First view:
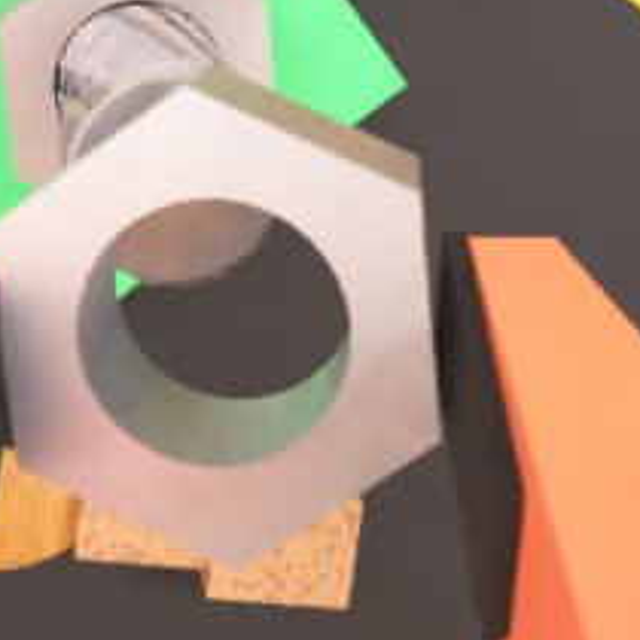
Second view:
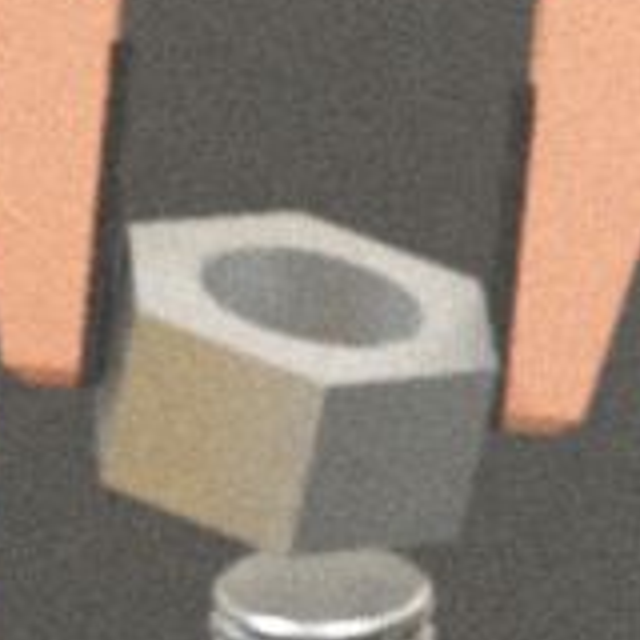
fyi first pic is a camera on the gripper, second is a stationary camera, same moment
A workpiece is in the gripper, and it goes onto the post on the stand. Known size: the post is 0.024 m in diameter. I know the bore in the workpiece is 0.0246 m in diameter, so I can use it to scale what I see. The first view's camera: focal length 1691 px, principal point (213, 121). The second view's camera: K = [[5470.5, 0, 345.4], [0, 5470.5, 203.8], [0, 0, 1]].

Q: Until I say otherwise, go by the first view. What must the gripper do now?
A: Tilt the workpiece's tail end 13° to the right and 2° toward the bottom of the picture, pivoting on its leading end. Move the workpiece 5.3 mm to the left and 8.3 mm toward the top of the picture. Then push it straight on.
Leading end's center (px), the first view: (236, 281)
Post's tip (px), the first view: (175, 180)
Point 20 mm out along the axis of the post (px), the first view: (192, 225)
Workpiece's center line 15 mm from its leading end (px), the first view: (219, 318)
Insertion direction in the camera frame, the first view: [-0.10, -0.17, 0.98]
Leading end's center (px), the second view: (273, 466)
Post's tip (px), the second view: (321, 583)
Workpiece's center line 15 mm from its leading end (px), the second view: (301, 341)
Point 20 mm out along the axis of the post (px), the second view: (319, 409)
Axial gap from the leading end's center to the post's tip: 10.0 mm
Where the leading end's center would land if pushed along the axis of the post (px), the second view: (274, 552)
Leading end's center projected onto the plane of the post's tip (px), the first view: (225, 256)
